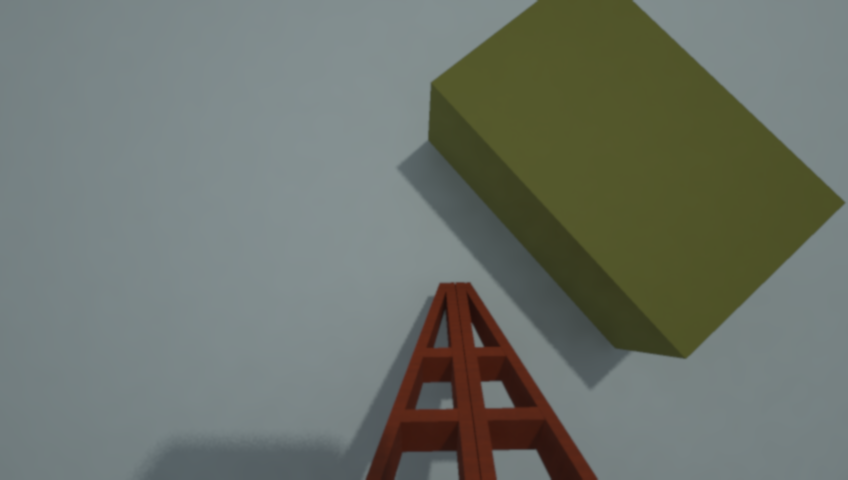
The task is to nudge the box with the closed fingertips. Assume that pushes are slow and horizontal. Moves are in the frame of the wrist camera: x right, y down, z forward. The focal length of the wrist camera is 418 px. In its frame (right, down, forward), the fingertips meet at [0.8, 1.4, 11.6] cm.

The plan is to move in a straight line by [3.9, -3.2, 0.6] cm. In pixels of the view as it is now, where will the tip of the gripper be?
[588, 180]

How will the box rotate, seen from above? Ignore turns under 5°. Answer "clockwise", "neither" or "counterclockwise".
neither

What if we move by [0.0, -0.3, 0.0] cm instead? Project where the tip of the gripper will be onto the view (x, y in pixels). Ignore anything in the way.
[454, 280]

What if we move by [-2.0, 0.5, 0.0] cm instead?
[381, 307]

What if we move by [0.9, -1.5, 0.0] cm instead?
[485, 236]
